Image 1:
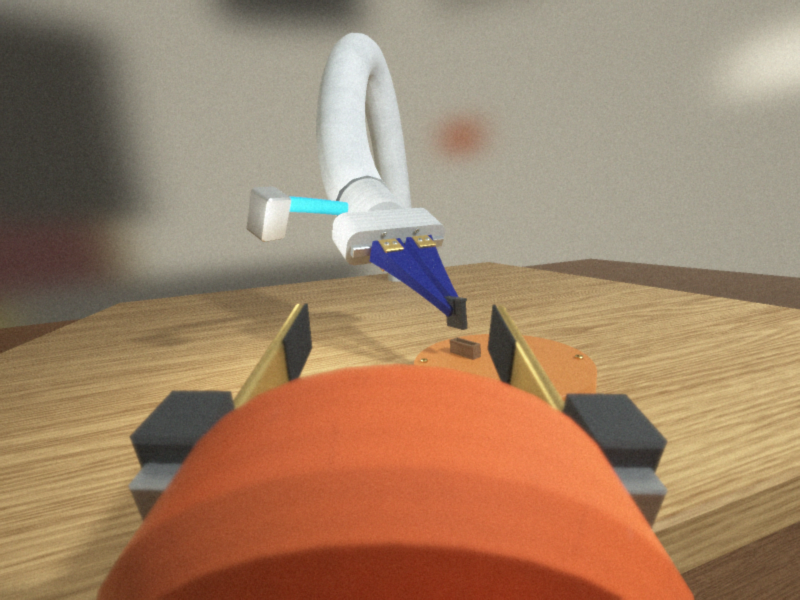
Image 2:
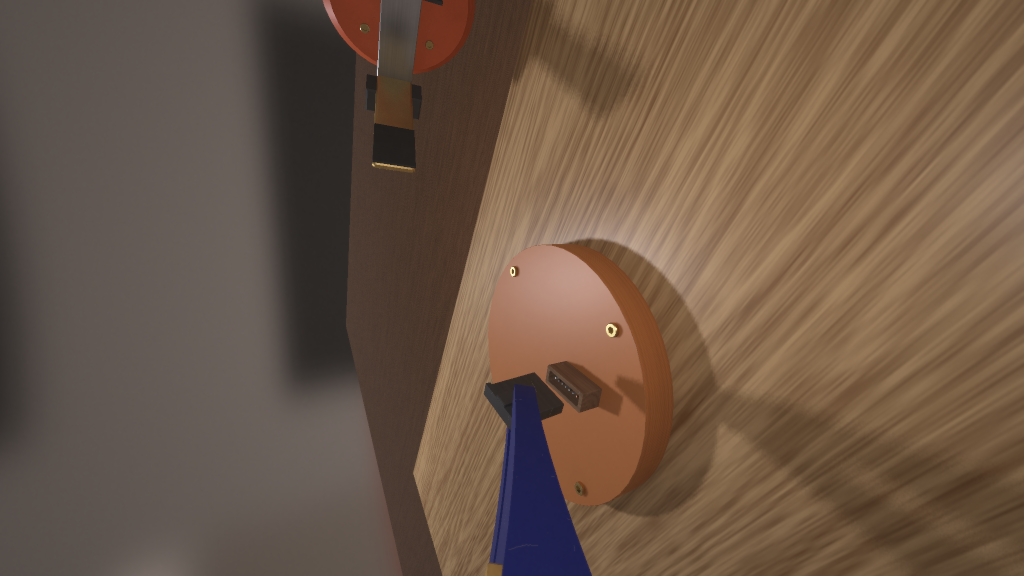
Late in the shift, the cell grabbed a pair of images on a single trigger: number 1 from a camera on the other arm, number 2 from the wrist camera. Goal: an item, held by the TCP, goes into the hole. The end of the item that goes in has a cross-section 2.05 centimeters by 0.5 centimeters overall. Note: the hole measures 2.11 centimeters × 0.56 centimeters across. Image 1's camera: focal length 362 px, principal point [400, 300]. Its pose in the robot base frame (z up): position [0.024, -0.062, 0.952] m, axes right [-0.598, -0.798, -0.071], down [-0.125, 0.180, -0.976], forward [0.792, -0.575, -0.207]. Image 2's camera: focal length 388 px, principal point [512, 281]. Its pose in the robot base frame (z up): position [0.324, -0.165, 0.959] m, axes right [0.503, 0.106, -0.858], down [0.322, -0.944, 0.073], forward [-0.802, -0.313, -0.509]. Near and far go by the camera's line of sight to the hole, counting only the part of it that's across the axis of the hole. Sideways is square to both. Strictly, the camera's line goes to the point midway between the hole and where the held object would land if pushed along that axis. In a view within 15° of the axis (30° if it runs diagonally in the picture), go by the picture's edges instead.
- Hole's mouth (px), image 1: [464, 341]
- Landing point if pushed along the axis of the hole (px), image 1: [457, 341]
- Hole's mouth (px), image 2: [562, 387]
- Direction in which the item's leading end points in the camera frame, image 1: [0.10, 0.98, 0.16]
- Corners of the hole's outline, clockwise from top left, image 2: [549, 369], [579, 395], [577, 407], [548, 380]
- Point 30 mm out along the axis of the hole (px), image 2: [503, 403]
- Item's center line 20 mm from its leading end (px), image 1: [455, 302]

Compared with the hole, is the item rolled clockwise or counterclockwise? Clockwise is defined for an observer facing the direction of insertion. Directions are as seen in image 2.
Clockwise
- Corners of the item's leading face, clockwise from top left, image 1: [446, 326], [451, 324], [468, 329], [462, 330]
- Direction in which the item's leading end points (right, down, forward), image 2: [0.83, -0.10, 0.55]

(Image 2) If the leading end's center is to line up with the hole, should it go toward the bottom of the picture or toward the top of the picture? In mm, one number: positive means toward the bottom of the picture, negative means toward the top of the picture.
+0.1

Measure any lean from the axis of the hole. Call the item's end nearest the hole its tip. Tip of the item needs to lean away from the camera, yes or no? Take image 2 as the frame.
No

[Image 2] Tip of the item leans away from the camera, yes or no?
Yes
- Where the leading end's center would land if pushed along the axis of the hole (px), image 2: [570, 385]

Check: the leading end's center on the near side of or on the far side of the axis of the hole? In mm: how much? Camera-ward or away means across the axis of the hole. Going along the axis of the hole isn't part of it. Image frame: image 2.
Near side, 5.4 mm
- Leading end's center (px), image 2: [547, 391]
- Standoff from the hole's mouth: 11.7 mm
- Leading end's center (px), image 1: [457, 327]
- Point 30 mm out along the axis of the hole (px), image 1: [463, 304]
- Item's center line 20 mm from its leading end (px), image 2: [506, 404]
